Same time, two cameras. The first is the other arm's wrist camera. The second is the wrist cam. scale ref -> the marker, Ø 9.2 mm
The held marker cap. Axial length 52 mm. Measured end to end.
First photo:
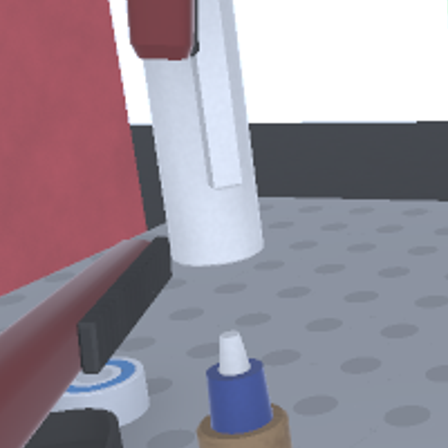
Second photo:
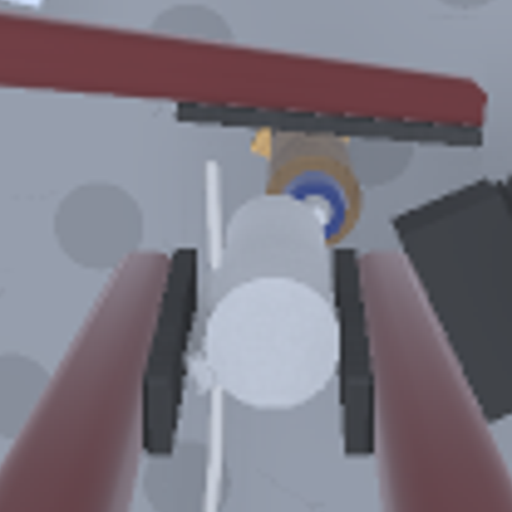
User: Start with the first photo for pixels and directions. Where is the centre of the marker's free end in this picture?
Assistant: (229, 334)
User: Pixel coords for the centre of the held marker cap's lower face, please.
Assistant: (218, 253)
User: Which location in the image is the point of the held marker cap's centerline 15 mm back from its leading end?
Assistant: (203, 145)
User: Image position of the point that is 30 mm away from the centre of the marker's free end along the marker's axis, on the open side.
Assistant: (200, 131)
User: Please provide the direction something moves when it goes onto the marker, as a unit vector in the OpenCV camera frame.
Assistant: [0.08, 0.96, 0.27]
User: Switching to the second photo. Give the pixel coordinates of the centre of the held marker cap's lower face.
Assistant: (274, 242)
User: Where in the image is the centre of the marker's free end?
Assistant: (315, 218)
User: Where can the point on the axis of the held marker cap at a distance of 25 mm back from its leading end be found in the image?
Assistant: (274, 283)
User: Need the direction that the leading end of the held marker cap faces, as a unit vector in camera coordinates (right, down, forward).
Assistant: [-0.01, -0.18, 0.98]
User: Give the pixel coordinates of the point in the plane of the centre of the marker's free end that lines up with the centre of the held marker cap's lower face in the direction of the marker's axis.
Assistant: (275, 224)
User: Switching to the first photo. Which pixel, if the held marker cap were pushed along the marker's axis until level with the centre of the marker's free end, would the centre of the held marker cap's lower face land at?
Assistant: (232, 347)
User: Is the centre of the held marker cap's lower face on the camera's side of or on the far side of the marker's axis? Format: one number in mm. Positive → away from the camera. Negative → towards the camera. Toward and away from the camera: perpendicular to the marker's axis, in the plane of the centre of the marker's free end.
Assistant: -5.3
